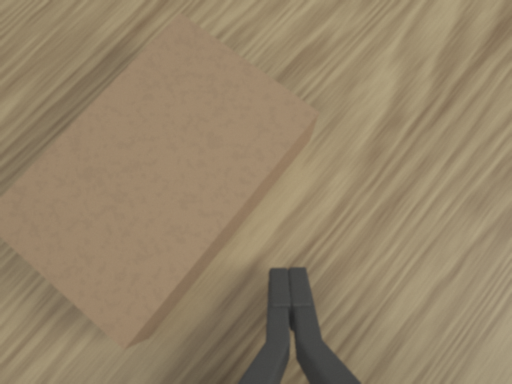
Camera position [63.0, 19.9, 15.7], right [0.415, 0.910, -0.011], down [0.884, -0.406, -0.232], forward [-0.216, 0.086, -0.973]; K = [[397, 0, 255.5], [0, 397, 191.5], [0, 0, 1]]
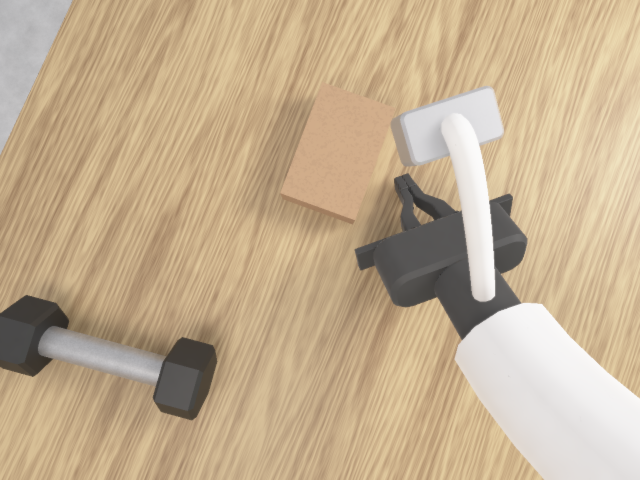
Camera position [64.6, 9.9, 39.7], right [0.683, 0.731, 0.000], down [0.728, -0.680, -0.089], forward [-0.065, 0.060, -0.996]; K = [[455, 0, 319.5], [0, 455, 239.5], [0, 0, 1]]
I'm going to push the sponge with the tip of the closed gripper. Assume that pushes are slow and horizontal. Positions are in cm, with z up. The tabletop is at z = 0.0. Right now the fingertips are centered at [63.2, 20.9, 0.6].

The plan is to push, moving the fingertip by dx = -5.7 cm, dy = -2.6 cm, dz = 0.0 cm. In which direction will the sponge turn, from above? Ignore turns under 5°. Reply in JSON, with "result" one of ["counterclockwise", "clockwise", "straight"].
{"result": "straight"}

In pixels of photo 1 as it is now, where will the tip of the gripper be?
[166, 175]
